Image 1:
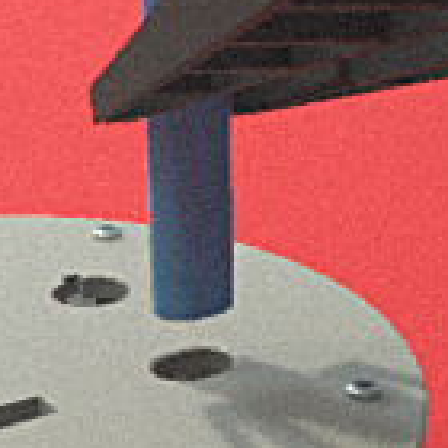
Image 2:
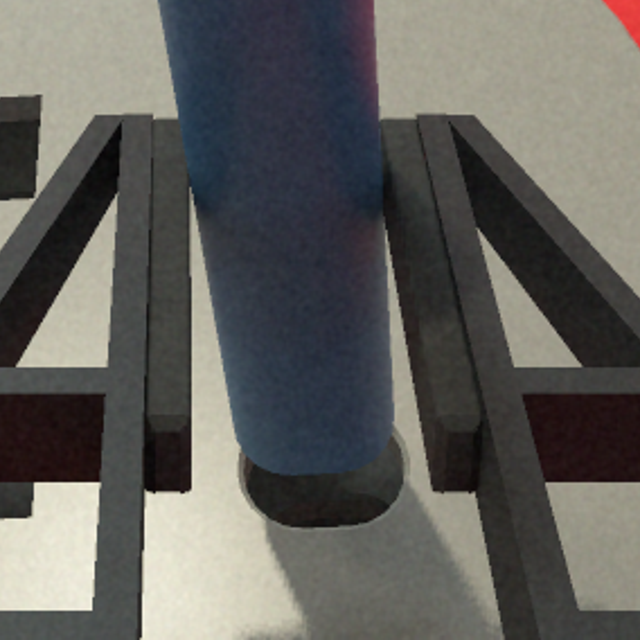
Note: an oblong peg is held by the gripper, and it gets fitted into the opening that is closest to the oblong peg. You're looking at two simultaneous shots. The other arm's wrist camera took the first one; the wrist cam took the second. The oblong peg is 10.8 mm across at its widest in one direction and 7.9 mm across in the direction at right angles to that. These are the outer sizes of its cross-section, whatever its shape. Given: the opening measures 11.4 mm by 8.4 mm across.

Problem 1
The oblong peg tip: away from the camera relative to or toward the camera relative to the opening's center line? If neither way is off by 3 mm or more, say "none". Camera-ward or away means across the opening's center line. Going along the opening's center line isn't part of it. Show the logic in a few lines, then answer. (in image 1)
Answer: Image 1: tip at (193, 307), opening at (193, 362)
Image 2: tip at (313, 418), opening at (323, 465)
Let g be the gap along the axis, d the offset away from image 1's camera, and s the offset to the right in image 1
s ≈ 0.1 mm
In image 1 it looks 7.0 mm out along the axis: 0.9 g + 0.43 d = 7.0
In image 2 it looks -0.3 mm across the axis (right is positive): 0.55 d + 0.84 s = -0.3
Solving: g = 8.1 mm, d = -0.7 mm
Answer: none
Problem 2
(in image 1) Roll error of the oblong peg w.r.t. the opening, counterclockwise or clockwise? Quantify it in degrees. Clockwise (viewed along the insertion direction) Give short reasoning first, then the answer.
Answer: Across its tip, its midline runs from (156, 316) to (228, 298)
Matched to the opening, that would run from (156, 316) to (228, 298)
So it's rolled about 0°
Answer: 0°
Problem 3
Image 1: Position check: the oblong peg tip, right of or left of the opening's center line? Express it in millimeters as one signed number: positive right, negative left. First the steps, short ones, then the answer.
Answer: Tip at (193, 307), opening at (193, 362)
Gap along the axis ≈ 8.1 mm
Pushed straight in, it lands at (194, 365)
Its miss has a component of 0.5 px right
Scale that way ≈ 7.77 px/mm
Offset = 0.5 / 7.77 = 0.1 mm
Answer: 0.1
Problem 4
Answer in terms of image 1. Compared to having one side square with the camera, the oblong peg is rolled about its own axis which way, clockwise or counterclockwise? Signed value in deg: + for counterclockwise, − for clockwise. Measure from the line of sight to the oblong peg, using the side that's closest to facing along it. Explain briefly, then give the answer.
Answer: Across its tip, its midline runs from (156, 316) to (228, 298)
Square to the camera, that would run from (150, 308) to (235, 306)
So it's rolled about 30° counterclockwise
Answer: 30
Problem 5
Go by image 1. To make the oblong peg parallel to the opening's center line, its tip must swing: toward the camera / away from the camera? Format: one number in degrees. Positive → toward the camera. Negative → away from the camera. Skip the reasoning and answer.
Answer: 0
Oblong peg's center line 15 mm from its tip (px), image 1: (190, 194)
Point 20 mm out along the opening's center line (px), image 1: (190, 216)
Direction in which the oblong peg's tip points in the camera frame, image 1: [0.00, 0.93, 0.38]
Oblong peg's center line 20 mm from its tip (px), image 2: (294, 255)
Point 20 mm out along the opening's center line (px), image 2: (307, 317)
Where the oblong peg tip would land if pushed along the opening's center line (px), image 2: (319, 474)
